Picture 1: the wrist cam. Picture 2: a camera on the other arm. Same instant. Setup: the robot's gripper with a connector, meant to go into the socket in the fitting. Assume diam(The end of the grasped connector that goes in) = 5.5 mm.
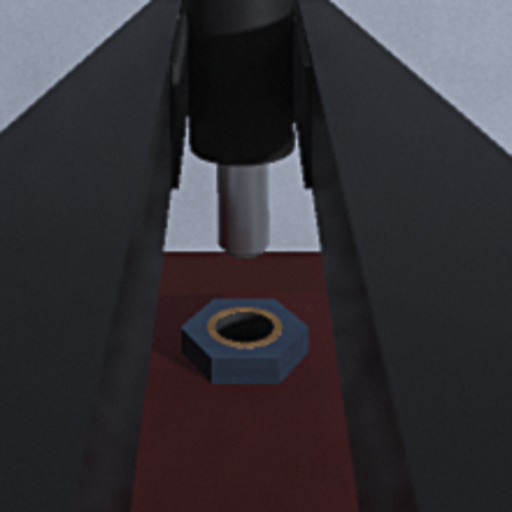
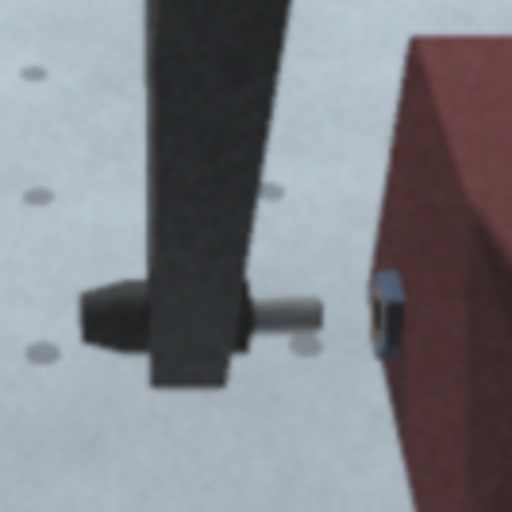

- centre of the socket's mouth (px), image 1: (244, 327)
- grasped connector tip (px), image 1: (244, 249)
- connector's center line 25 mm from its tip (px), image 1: (239, 13)
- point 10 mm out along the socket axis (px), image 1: (243, 232)
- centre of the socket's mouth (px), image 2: (377, 316)
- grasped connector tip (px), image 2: (322, 316)
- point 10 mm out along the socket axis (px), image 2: (309, 316)
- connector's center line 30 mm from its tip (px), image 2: (118, 317)
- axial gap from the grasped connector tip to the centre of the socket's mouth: 8.1 mm
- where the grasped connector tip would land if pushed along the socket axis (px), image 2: (377, 316)
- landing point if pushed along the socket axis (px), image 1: (245, 326)
